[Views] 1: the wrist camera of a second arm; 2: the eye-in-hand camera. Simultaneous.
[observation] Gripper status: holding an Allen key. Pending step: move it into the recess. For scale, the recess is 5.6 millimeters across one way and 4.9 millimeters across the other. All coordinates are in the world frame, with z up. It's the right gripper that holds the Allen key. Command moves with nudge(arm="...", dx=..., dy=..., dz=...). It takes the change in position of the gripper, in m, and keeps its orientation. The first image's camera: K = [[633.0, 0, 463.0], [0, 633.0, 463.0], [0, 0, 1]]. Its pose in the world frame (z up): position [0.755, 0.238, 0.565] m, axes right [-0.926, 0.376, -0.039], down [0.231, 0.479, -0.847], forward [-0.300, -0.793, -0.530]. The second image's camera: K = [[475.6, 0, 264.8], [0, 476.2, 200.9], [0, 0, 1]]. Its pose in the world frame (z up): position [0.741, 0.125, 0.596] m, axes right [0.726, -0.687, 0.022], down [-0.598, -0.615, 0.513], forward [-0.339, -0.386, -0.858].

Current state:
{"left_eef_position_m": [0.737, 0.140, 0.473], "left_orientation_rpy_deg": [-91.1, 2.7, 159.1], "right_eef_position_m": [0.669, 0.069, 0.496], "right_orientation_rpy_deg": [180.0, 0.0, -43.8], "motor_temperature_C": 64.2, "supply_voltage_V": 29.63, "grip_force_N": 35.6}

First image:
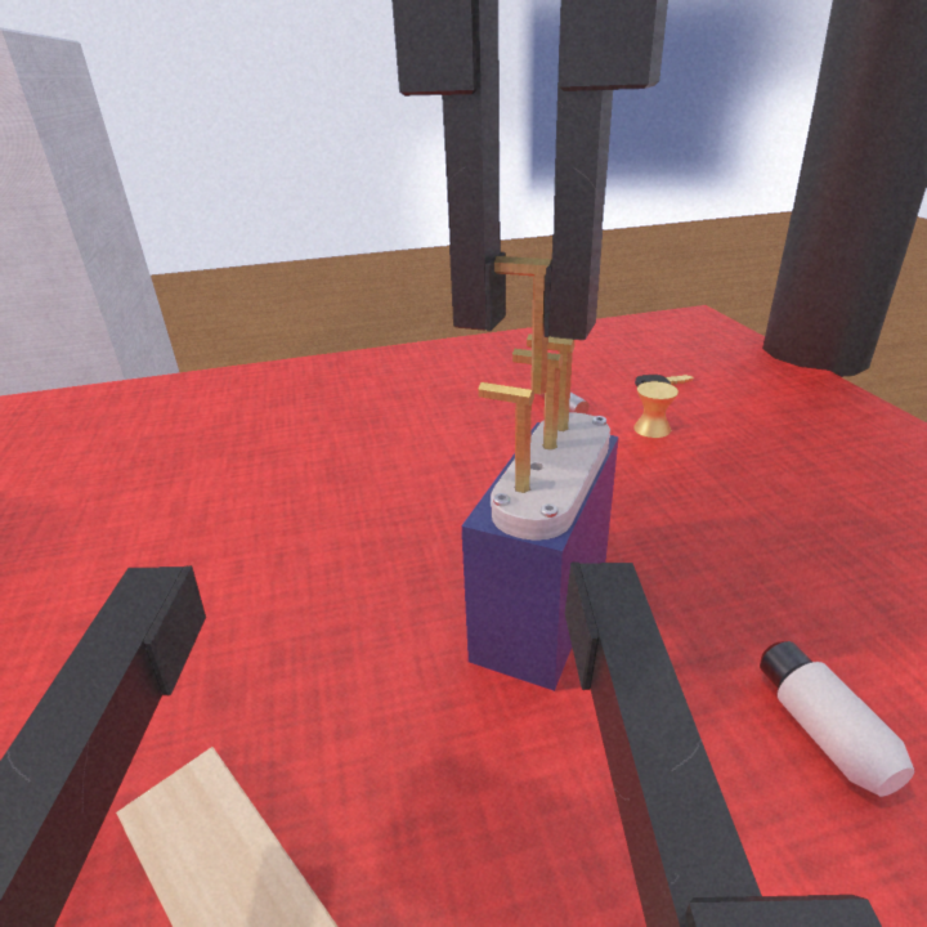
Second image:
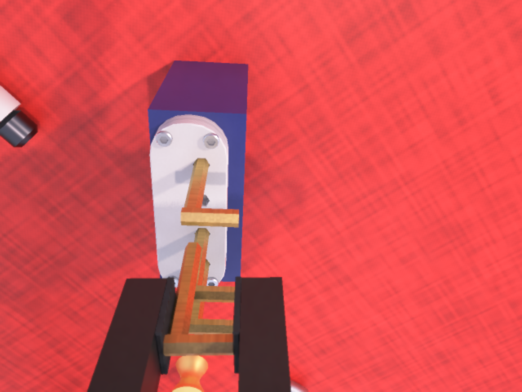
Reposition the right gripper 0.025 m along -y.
nudge(arm="right", dx=0.000, dy=-0.025, dz=0.000)
